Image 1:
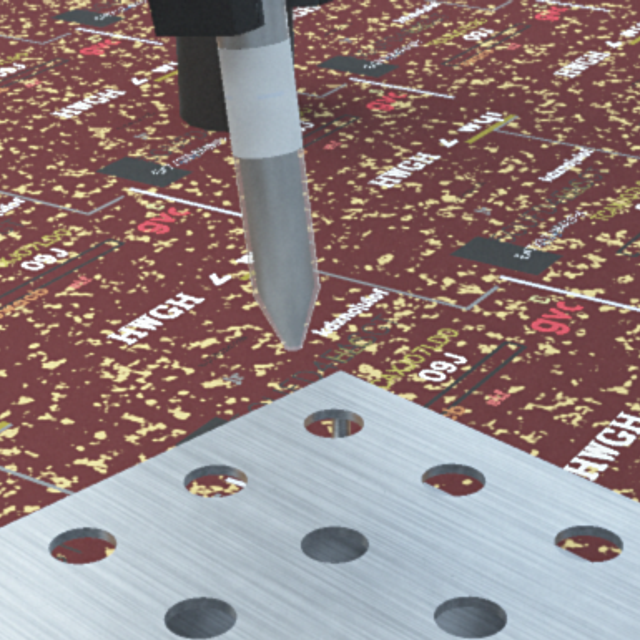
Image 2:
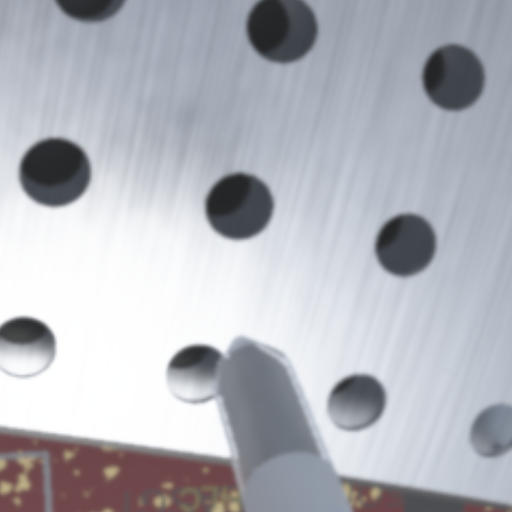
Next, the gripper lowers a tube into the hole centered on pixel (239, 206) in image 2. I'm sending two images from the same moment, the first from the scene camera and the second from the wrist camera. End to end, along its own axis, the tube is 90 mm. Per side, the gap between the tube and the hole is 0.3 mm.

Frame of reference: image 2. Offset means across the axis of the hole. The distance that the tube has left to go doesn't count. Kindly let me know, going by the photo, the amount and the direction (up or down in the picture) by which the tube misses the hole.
Down, 16.1 mm
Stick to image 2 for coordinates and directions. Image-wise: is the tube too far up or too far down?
Too far down
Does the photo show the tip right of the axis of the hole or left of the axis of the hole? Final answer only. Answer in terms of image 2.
Left
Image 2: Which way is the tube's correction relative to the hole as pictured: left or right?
Right
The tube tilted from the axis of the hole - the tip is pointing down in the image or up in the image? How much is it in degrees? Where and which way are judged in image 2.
Up, 9°
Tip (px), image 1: (293, 347)
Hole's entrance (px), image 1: (334, 544)
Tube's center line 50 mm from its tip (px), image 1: (264, 121)
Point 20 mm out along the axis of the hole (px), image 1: (334, 467)
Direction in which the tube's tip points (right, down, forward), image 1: [0.12, 0.90, 0.42]
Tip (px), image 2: (240, 343)
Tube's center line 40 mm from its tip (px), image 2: (285, 475)
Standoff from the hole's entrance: 41.2 mm
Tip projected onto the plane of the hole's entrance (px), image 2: (199, 277)
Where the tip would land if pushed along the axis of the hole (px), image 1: (296, 508)
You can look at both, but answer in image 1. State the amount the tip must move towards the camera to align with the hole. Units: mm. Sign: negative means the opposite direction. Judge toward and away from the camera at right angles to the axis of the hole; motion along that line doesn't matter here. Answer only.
+15.8
